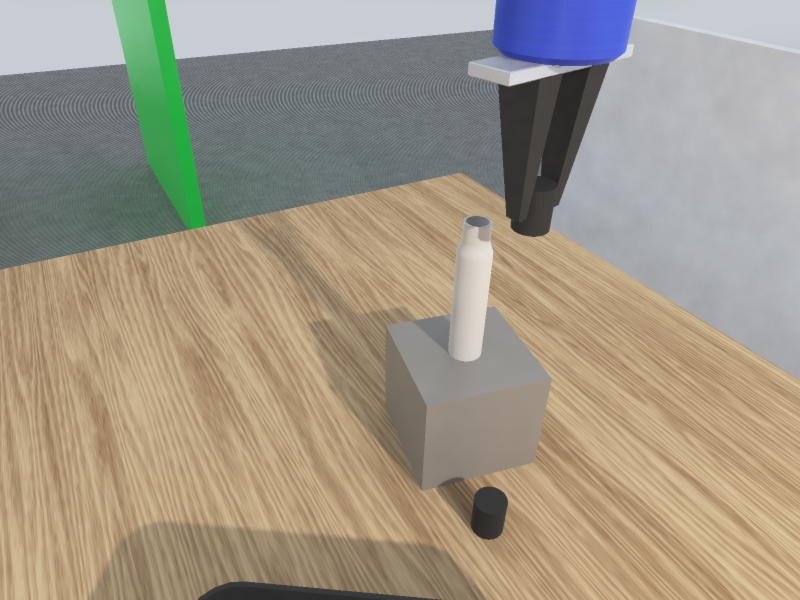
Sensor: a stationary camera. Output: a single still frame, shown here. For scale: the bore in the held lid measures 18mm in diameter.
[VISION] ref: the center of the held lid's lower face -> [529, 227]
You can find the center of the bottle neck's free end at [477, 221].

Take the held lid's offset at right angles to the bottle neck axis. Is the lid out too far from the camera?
No
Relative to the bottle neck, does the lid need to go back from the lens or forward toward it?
Back from the lens, 23 mm.
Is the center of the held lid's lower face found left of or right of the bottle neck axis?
Right
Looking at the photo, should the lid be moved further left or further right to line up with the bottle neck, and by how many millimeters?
Further left, 30 mm
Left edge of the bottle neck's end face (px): [463, 219]
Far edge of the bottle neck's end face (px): [479, 215]
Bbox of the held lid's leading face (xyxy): [510, 219, 549, 237]
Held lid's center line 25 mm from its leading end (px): [536, 185]
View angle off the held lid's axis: 64 degrees
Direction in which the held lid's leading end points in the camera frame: [-0.02, 0.82, 0.57]
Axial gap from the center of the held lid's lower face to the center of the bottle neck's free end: 11 mm
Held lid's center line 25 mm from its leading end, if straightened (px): [536, 185]
